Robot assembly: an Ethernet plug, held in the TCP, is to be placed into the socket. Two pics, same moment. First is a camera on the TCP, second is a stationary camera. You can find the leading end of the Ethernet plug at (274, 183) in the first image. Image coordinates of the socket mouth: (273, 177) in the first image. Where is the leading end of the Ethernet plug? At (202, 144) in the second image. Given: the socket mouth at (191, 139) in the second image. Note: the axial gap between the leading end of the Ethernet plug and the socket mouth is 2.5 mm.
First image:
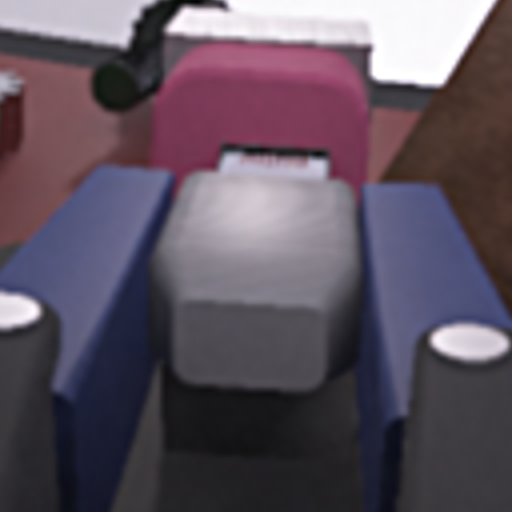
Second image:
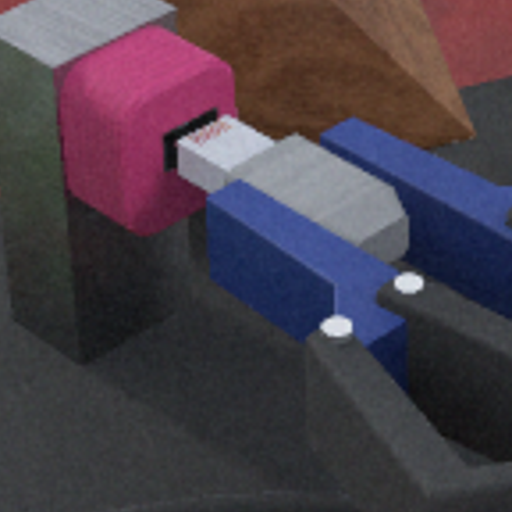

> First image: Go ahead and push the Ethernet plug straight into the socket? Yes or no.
Yes. It's lined up and straight, so slide it straight in.
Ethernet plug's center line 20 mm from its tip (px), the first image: (264, 243)
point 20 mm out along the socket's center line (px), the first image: (264, 236)
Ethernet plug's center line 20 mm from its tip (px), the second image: (282, 190)
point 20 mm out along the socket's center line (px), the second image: (271, 185)
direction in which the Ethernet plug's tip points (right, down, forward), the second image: [-0.69, -0.43, 0.58]
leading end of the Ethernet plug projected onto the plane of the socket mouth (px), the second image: (192, 138)
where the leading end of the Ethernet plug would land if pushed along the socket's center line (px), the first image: (275, 176)
